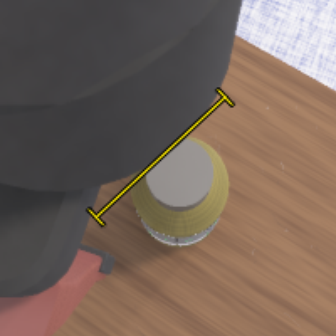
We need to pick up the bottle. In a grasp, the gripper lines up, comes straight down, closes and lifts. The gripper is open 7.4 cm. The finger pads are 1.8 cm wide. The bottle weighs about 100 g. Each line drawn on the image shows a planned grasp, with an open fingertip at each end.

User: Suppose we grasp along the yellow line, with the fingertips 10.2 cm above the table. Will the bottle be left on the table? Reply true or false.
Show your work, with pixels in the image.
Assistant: Open fingertips: (96, 217) and (225, 97)
Way in: clear.
The fingers overlap it by 0.5 cm from their tips.
Width at the pads: 2.7 cm
Once gripped, the pads press on it about 5° from head-on.
Weight: about 100 g
Center of mass: (179, 193), 0.8 cm horizontally from the middle of where it's gripped
The pads can hold that.
Answer: false
